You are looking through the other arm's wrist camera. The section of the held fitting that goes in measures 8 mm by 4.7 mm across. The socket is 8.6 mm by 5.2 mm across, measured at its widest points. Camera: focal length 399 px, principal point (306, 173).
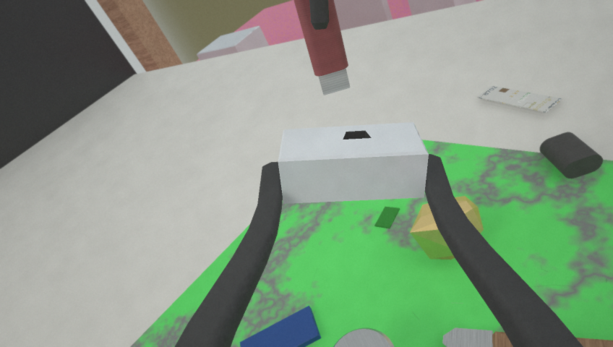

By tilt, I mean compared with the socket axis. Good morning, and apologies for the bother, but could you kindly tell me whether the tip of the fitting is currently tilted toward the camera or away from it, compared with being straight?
Away
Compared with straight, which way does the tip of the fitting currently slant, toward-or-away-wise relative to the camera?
Away from the camera
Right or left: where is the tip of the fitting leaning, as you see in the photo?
right
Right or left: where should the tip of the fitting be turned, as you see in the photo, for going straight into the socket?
left
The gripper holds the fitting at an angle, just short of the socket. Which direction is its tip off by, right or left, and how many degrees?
Right, 11 degrees
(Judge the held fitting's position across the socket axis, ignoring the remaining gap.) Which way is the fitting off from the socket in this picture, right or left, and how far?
Left, 5.9 mm
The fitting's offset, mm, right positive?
-5.9 mm
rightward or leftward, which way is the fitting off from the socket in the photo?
leftward
